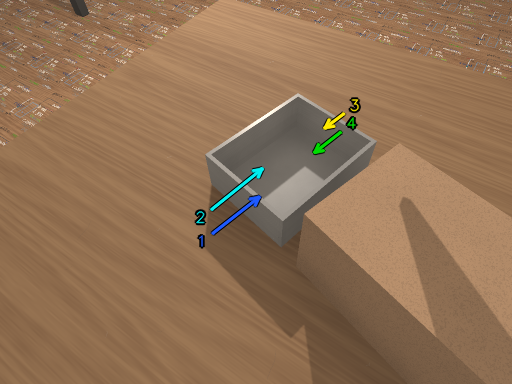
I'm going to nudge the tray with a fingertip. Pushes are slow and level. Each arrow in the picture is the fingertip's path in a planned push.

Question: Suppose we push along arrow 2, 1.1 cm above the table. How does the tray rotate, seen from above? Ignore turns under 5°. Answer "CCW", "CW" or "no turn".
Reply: CW
